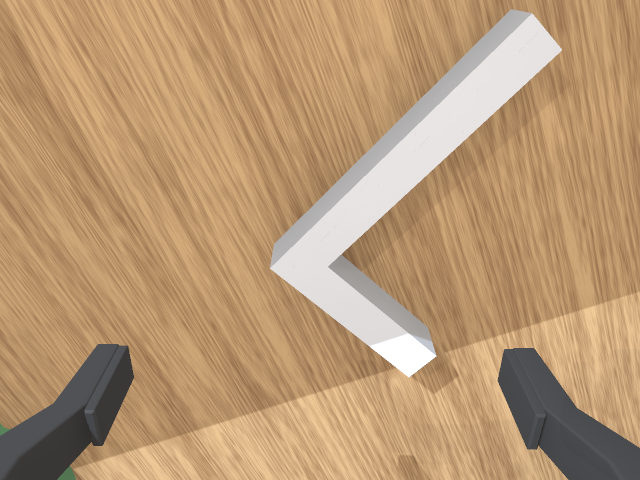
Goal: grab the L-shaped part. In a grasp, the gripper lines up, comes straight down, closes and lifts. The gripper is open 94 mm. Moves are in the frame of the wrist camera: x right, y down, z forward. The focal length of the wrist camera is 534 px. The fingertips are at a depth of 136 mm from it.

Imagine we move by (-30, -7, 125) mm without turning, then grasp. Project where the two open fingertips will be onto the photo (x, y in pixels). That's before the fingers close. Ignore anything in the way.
(160, 288) and (352, 290)

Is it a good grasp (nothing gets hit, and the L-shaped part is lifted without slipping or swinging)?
No.

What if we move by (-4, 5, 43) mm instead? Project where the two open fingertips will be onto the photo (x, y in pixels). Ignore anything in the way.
(164, 346) and (443, 348)

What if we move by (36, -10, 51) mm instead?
(285, 299) and (553, 302)

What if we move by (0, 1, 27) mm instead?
(162, 343) and (469, 346)

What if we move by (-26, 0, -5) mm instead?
(20, 365) and (402, 368)

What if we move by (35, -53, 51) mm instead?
(282, 177) and (550, 180)

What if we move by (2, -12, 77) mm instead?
(205, 287) and (440, 290)

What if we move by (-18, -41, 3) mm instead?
(65, 199) and (425, 203)

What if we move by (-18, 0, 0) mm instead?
(62, 361) and (430, 364)
